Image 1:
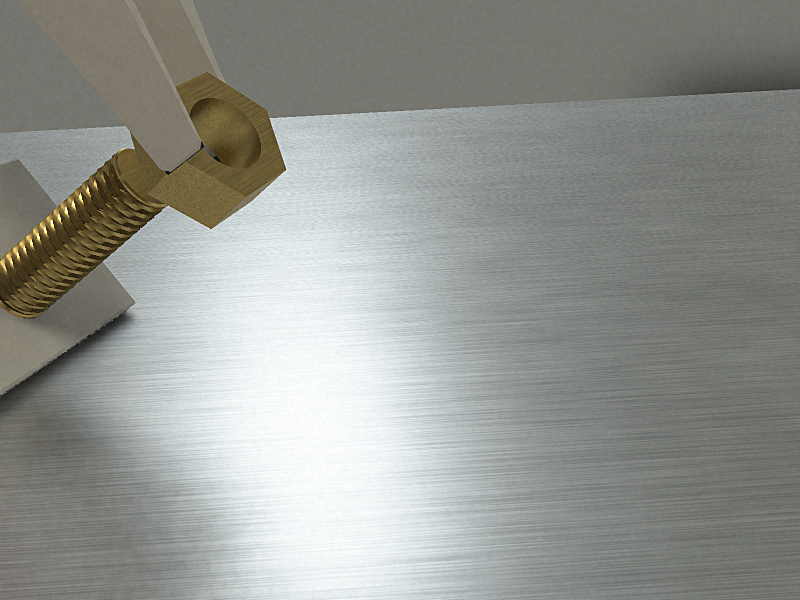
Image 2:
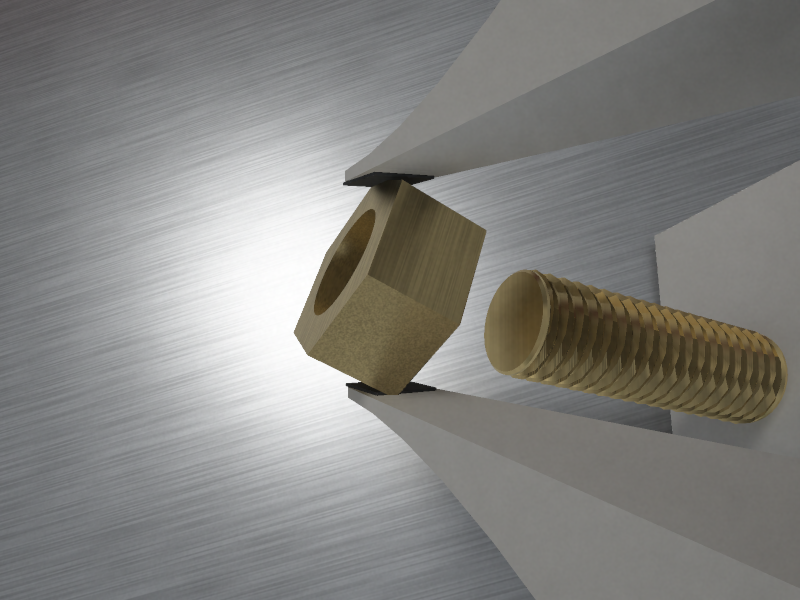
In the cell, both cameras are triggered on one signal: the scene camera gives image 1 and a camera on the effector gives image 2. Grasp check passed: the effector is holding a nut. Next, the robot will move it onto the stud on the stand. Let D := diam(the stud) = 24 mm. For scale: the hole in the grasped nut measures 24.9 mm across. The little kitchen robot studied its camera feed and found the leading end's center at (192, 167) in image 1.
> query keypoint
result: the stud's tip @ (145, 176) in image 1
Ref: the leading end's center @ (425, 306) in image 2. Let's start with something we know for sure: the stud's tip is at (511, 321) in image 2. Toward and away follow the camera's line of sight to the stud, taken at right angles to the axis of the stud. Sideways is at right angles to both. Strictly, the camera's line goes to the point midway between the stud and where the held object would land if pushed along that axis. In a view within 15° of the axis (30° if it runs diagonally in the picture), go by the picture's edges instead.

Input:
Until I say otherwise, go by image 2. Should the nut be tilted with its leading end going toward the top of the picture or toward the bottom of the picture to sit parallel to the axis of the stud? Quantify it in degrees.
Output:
14° up
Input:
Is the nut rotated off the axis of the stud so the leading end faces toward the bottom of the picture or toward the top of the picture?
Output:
down
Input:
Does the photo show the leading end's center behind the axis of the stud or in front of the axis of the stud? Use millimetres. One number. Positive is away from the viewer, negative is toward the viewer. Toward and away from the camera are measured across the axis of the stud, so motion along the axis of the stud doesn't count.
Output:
8
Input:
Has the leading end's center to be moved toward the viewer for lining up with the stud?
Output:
yes
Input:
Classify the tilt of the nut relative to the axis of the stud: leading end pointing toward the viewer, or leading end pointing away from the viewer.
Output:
toward
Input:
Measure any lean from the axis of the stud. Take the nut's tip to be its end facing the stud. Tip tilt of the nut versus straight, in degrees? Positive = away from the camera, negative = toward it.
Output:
-5°
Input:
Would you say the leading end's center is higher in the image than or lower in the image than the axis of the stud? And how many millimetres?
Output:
1 mm lower
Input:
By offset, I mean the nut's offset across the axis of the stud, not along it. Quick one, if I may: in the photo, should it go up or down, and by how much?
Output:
Up, 1 mm
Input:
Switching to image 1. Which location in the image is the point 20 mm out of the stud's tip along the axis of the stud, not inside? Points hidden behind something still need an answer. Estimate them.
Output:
(186, 140)
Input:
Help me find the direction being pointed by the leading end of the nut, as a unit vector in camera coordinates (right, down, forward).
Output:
[-0.64, 0.43, 0.63]
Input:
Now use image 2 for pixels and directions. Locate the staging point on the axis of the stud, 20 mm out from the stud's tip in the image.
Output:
(429, 301)
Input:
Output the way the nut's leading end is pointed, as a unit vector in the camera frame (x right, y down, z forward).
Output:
[0.84, 0.45, 0.29]
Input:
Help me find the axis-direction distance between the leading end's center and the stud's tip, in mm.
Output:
17
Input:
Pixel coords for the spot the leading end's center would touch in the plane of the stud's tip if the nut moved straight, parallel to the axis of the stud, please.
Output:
(491, 321)
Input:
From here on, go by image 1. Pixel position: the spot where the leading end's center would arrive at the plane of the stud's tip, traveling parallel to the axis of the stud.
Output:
(157, 197)
